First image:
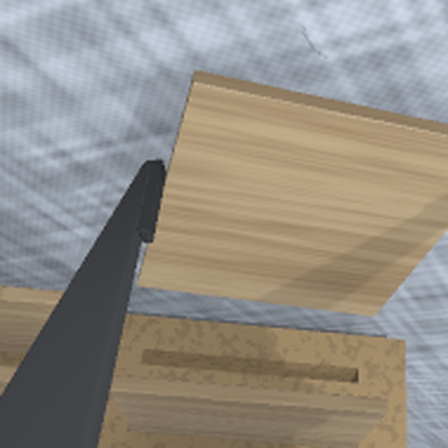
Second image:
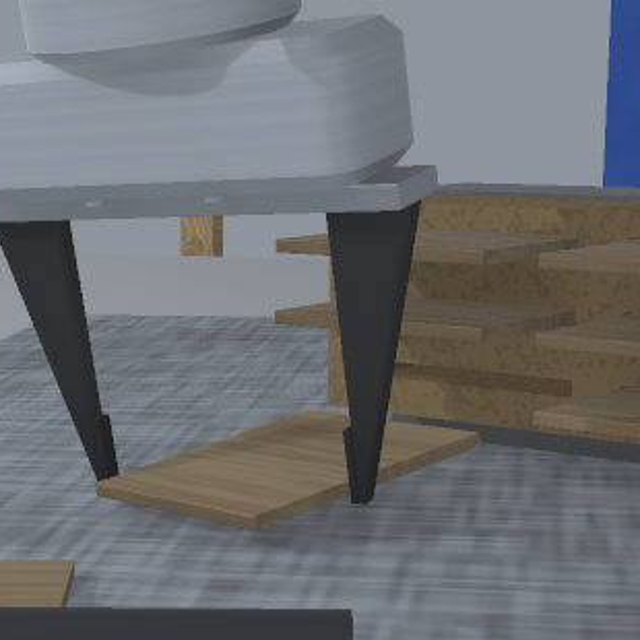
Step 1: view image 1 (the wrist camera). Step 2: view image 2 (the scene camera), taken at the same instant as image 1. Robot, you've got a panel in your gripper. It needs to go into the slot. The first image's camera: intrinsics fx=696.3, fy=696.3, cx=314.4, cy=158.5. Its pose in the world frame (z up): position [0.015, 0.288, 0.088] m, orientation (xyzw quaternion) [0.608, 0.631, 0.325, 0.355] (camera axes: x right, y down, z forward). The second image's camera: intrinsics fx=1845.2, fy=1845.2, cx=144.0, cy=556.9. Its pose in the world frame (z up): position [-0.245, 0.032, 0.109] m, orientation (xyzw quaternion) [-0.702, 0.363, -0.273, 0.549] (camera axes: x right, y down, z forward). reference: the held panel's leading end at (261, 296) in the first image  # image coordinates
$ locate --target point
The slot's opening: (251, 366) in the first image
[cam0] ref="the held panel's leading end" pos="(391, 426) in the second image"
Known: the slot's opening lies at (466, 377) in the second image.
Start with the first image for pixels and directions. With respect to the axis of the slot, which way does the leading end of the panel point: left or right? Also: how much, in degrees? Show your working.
Leading end at (261, 296)
50 mm back along its center line: (319, 190)
If it were straight, that would be at (274, 211)
The difference has a component of 42.6 px right
At about 4.57 px/mm, that's 42.6 / 4.57 = 9.3 mm
Its rear end leans asin(9.3 / 50) = 11° that way, so its leading end points left
Answer: 11 degrees left
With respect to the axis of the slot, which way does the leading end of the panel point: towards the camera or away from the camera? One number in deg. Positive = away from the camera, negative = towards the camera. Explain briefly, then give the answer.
Leading end at (261, 296)
50 mm back along its center line: (319, 190)
If it were straight, that would be at (274, 211)
The difference has a component of 31.0 px away from the camera
At about 4.0 px/mm, that's 31.0 / 4.0 = 7.8 mm
Its rear end leans asin(7.8 / 50) = 9° that way, so its leading end points towards the camera
Answer: -9
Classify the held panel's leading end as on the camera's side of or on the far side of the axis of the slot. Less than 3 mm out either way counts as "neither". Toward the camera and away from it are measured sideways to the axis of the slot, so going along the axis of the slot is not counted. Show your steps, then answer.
The first image: leading end at (261, 296), slot at (251, 366)
The second image: leading end at (391, 426), slot at (466, 377)
Let g be the gap along the axis, d the offset away from the first image's camera, and s the offset to the right in the first image
s ≈ -0.4 mm
In the first image it looks 18.5 mm out along the axis: 0.27 g + 0.96 d = 18.5
In the second image it looks 22.5 mm out along the axis: 0.55 g + 0.27 d + 0.79 s = 22.5
Solving: g = 37.2 mm, d = 8.8 mm
Answer: far side
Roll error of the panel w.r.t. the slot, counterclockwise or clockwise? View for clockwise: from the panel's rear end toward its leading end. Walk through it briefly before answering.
Across its leading end, its midline runs from (137, 280) to (373, 310)
Matched to the slot, that would run from (138, 273) to (373, 317)
So it's rolled about 3° counterclockwise
Answer: counterclockwise
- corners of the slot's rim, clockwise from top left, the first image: (143, 348), (358, 368), (358, 383), (140, 364)
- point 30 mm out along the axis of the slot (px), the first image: (256, 335)
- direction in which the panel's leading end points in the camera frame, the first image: [-0.32, 0.61, 0.72]
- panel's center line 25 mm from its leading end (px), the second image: (323, 451)
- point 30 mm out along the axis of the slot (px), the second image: (406, 391)
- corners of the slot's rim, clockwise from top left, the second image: (369, 359), (572, 380), (571, 397), (369, 375)
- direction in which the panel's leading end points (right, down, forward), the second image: [0.80, -0.30, 0.53]
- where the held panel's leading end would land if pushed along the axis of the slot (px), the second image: (465, 408)
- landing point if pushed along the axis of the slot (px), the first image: (254, 338)
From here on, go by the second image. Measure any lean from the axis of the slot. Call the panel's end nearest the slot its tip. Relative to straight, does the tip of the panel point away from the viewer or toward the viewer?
toward
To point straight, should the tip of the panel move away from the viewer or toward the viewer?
away
